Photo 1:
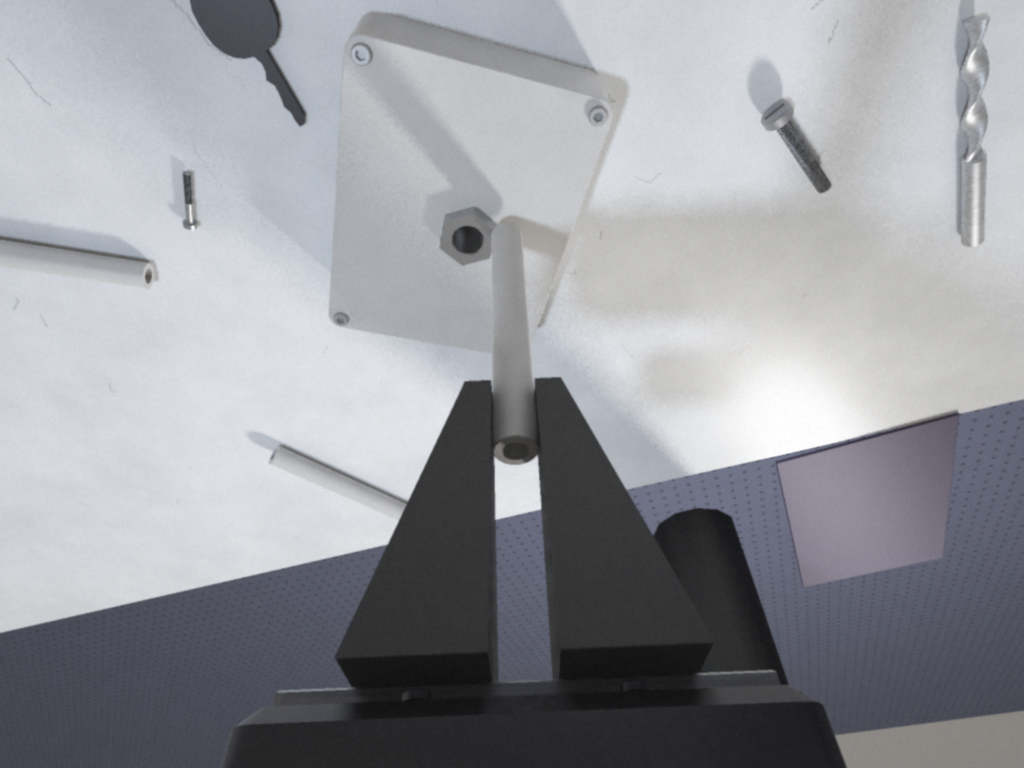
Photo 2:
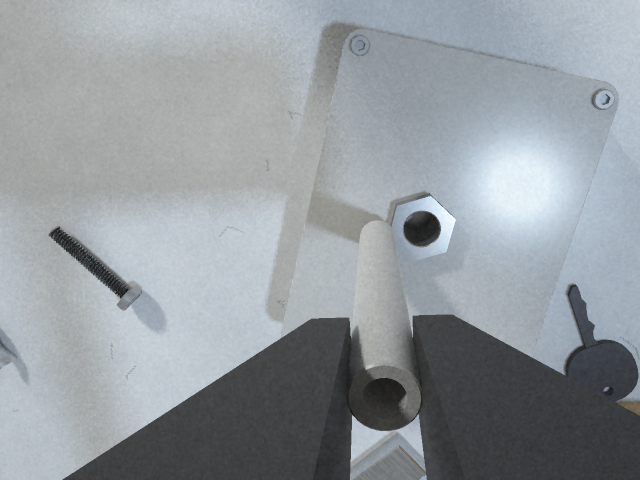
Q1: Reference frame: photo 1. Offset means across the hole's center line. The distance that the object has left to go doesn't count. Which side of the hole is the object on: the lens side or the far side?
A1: the lens side

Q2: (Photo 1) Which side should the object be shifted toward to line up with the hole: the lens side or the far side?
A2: the far side

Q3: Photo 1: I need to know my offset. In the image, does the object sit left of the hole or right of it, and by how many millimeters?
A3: Right of it, 15 mm

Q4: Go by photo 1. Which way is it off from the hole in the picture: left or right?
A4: Right

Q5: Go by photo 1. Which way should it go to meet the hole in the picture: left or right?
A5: Left
